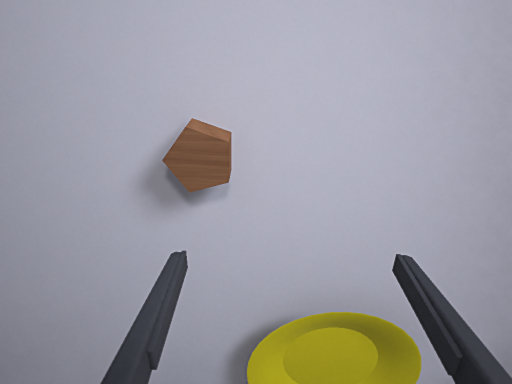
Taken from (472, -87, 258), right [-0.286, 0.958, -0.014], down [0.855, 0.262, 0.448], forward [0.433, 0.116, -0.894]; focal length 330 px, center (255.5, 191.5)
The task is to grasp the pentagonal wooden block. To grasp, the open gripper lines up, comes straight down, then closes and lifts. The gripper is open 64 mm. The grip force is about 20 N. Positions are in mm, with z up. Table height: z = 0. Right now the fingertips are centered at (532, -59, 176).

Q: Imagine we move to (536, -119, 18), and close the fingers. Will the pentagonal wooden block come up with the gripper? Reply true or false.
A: false
